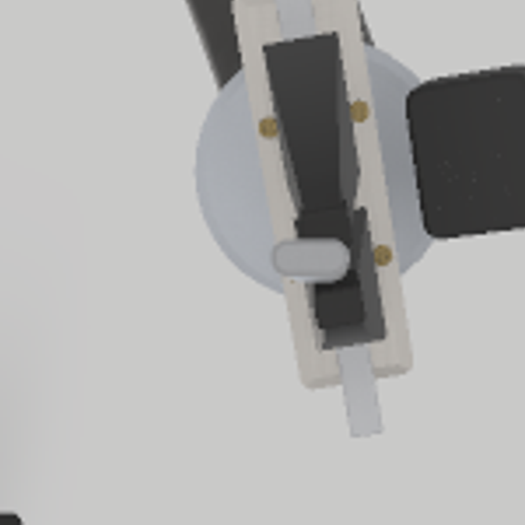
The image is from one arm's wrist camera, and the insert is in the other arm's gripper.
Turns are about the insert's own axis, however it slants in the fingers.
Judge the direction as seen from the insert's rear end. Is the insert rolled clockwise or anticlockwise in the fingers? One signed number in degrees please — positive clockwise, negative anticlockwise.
-10

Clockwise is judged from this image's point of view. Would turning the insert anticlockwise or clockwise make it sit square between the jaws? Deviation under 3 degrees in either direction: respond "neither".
Anticlockwise

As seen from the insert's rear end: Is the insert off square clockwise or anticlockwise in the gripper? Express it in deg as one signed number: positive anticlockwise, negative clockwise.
10
